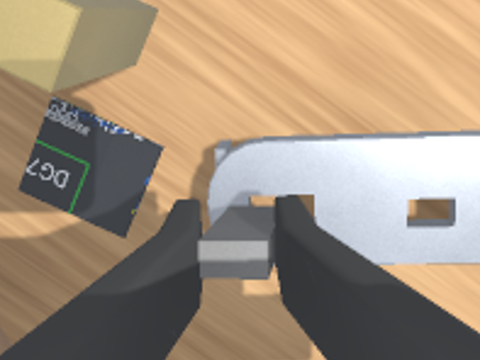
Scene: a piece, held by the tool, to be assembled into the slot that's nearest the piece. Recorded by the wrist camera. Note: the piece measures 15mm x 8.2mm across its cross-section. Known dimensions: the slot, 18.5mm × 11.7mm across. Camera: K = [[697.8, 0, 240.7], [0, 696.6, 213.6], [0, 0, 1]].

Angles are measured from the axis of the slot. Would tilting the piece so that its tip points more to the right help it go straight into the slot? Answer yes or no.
no

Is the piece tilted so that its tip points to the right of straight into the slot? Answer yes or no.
yes

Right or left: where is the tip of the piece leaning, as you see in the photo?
right

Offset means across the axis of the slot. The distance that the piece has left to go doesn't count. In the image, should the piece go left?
No

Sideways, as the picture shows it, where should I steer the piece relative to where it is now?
Further right

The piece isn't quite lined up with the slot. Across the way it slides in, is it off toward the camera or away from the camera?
away

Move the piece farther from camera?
No

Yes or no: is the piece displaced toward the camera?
No

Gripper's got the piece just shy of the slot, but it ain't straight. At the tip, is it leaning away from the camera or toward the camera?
Away
